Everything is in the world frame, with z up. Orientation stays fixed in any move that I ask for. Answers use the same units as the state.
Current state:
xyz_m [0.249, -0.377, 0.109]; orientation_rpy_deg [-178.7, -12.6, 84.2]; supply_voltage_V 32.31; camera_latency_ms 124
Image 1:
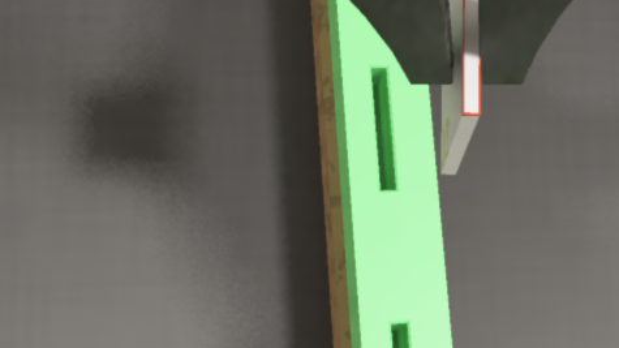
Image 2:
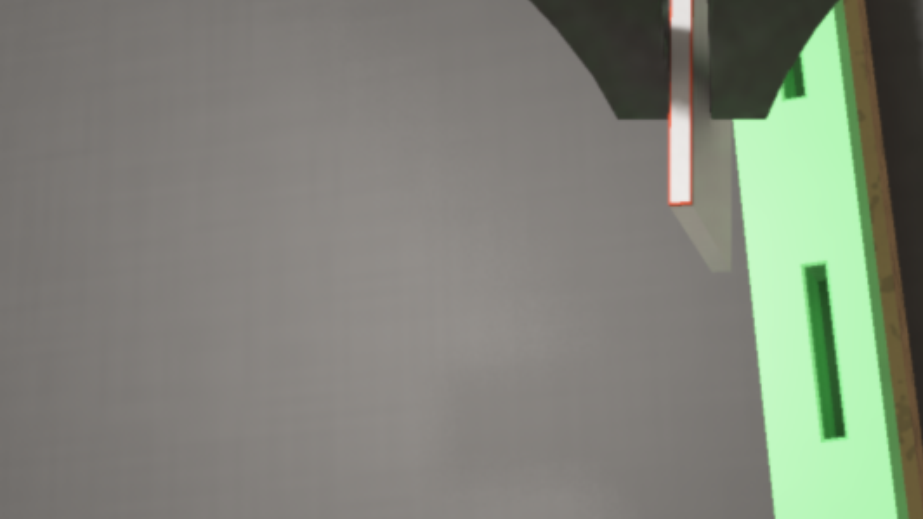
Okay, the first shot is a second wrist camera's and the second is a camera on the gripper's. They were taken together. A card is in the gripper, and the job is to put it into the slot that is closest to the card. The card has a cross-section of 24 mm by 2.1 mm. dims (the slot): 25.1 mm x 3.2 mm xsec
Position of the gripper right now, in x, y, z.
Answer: [0.249, -0.377, 0.109]
